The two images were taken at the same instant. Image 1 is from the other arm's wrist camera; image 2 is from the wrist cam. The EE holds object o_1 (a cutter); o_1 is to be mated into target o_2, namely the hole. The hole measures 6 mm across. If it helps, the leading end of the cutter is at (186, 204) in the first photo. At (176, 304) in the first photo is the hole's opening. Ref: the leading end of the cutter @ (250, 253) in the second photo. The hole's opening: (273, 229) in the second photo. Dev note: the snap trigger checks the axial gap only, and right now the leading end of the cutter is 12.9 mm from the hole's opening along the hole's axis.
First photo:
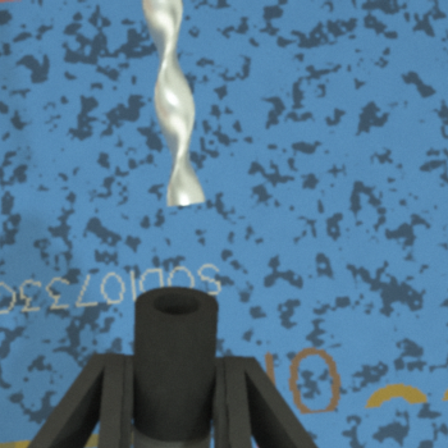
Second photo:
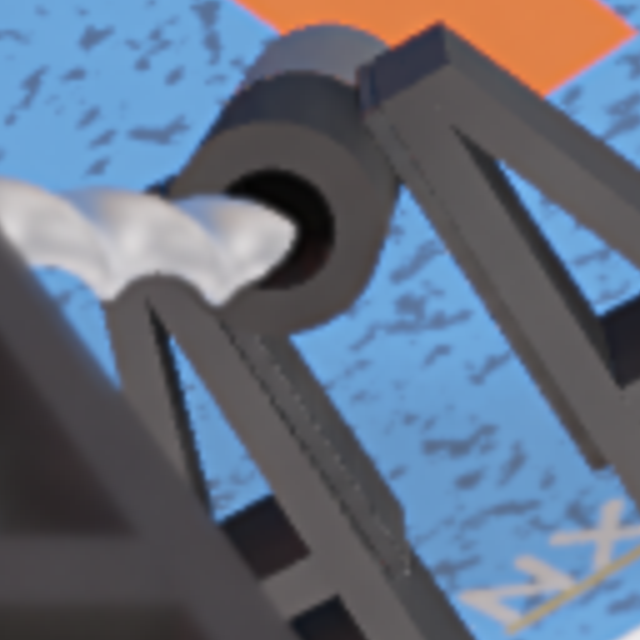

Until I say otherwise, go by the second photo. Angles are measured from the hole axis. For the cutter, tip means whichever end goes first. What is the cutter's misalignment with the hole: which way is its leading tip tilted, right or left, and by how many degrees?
Right, 17.4 degrees
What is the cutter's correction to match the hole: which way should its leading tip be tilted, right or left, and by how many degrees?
Left, 17.4 degrees
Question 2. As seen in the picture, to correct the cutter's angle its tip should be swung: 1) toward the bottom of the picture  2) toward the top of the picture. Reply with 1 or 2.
2
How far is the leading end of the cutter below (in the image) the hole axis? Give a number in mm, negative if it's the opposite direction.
-1
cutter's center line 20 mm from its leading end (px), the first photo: (165, 34)
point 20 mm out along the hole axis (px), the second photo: (232, 312)
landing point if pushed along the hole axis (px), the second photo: (275, 203)
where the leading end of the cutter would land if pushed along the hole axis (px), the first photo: (182, 300)
